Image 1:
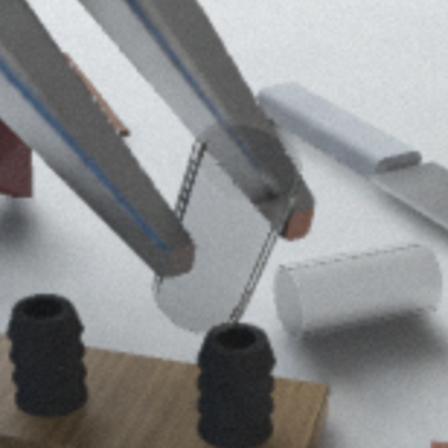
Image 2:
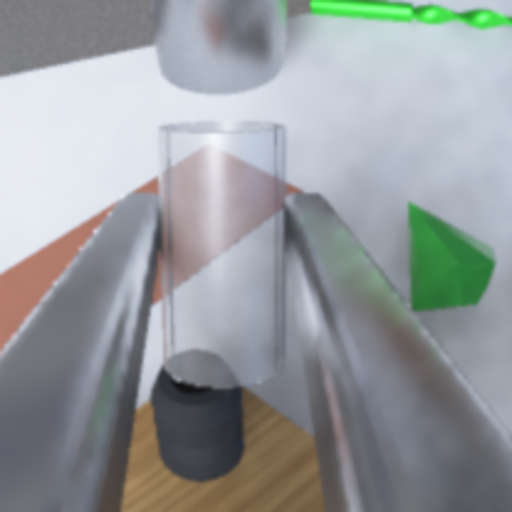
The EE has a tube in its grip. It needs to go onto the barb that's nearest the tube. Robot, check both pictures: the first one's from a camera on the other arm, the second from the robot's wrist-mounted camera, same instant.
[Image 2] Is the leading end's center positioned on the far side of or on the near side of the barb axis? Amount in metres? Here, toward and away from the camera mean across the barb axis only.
0.005 m to the near side
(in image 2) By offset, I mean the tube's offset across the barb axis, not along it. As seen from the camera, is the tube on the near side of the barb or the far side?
near
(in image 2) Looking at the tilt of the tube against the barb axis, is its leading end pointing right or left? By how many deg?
3° left
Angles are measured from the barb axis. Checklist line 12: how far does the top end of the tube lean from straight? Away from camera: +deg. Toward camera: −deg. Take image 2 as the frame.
28°
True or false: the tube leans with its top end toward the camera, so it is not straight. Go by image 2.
False
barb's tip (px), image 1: (236, 338)
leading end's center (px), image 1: (199, 292)
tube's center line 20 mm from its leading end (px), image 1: (223, 227)
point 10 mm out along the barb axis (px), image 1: (237, 292)
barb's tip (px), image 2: (194, 376)
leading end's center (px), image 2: (224, 364)
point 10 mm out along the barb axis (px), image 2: (190, 337)
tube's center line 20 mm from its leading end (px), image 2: (223, 239)
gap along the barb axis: 0.009 m
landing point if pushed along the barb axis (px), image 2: (226, 399)
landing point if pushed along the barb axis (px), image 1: (200, 333)
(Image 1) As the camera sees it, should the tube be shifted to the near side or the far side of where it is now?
the near side
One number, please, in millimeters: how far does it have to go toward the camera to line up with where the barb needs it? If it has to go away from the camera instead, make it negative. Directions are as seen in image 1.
+2 mm
